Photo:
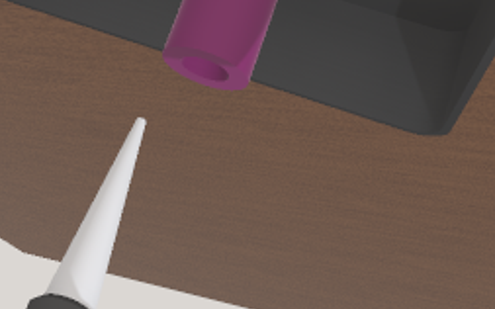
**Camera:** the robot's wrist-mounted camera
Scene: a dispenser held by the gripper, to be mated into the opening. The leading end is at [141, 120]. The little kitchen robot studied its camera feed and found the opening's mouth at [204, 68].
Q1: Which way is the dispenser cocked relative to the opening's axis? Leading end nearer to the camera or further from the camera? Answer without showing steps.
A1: further

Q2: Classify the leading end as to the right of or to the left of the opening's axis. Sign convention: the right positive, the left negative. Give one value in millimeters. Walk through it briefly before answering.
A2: Leading end at [141, 120], opening at [204, 68]
Gap along the axis ≈ 10.3 mm
Pushed straight in, it lands at [166, 54]
Its miss has a component of 40.5 px to the left
Scale that way ≈ 7.28 px/mm
Offset = 40.5 / 7.28 = 5.6 mm
=> -5.6
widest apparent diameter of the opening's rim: 51 px
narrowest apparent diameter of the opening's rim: 18 px
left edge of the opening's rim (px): [180, 59]
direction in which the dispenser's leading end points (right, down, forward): [0.34, -0.69, 0.64]
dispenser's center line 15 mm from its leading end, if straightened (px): [101, 224]
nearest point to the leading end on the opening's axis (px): [180, 135]
